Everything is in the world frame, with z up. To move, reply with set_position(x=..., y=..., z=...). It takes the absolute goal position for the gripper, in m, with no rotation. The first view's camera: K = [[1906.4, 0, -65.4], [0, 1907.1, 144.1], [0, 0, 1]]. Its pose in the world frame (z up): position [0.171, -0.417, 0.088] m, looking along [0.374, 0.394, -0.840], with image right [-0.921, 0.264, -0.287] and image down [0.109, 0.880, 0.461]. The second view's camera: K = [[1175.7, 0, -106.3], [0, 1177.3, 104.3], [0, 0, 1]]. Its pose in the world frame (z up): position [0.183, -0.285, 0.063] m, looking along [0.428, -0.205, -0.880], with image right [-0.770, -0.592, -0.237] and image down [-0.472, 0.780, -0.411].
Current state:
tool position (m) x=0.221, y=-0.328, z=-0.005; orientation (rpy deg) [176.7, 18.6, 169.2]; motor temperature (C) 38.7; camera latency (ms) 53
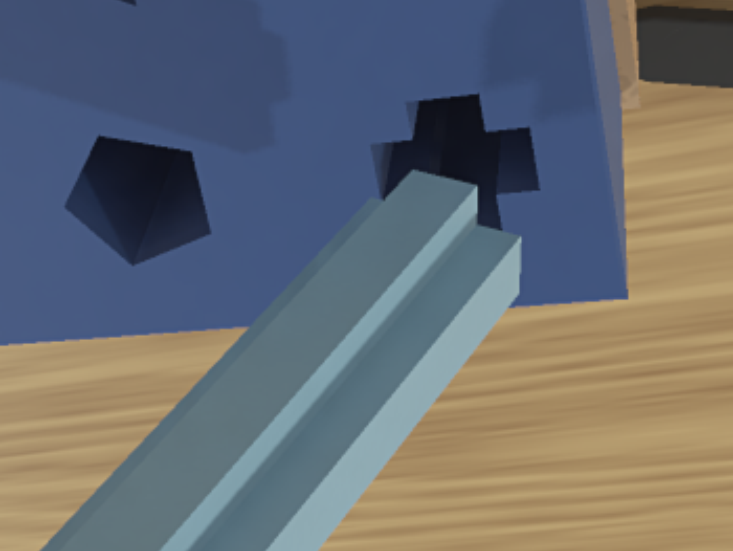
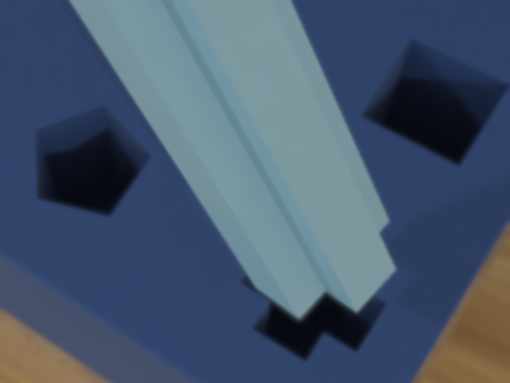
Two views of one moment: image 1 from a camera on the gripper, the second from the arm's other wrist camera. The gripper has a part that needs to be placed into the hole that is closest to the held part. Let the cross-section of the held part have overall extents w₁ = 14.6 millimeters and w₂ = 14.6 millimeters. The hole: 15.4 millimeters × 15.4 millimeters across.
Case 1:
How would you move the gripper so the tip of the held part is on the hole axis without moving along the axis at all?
set_position(x=0.221, y=-0.328, z=-0.005)

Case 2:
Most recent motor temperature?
38.7 C

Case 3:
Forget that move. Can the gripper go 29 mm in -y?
set_position(x=0.221, y=-0.357, z=-0.005)
